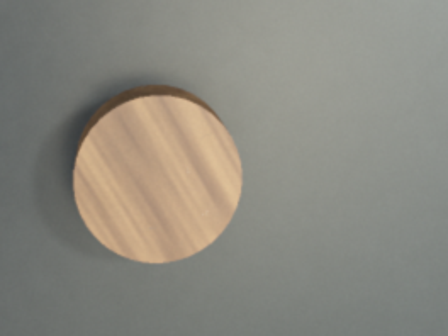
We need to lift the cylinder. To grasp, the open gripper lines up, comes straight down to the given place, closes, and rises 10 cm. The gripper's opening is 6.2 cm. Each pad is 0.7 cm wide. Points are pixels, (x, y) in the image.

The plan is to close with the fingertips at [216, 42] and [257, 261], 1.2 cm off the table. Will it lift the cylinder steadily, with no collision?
No
